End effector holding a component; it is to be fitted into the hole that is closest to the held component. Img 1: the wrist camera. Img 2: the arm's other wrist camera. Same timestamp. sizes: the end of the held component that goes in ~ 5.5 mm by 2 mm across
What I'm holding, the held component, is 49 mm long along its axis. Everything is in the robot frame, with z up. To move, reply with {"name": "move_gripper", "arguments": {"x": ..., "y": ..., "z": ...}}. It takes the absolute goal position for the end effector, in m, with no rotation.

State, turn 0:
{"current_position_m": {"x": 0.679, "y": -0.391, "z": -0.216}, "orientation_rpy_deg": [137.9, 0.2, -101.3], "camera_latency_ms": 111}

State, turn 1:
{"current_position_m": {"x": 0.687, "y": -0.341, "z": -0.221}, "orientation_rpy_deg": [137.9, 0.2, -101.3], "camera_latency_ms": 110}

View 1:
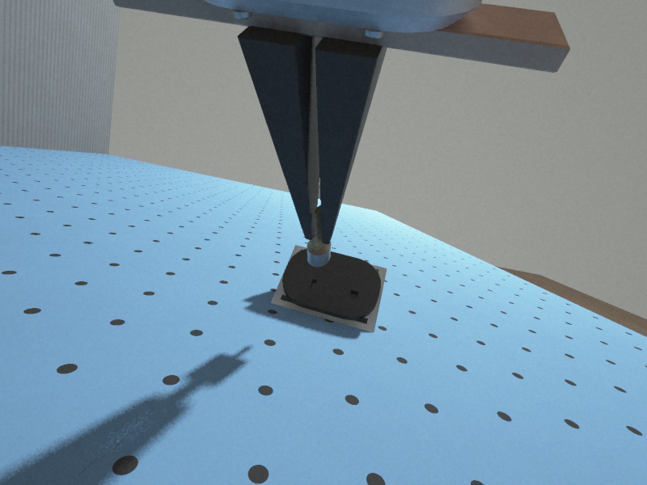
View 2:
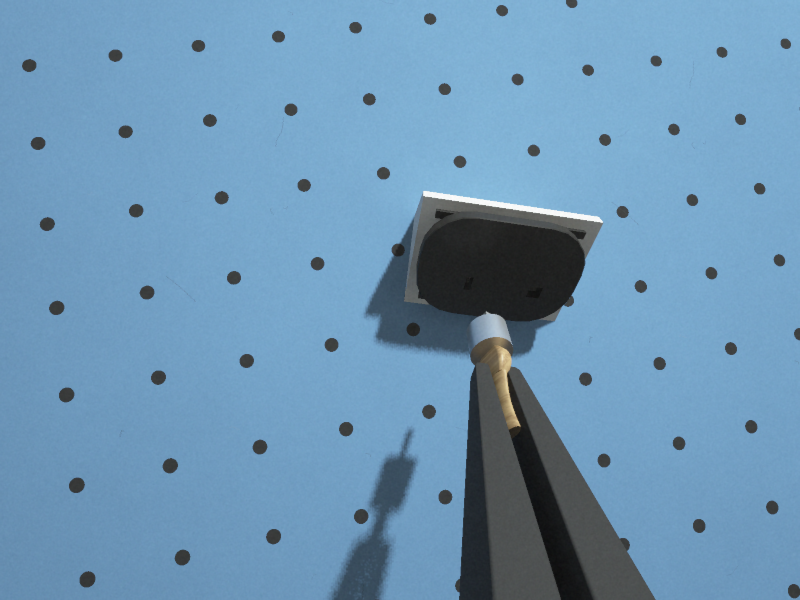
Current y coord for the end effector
-0.341
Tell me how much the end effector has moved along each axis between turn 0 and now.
{"x": 0.008, "y": 0.050, "z": -0.005}
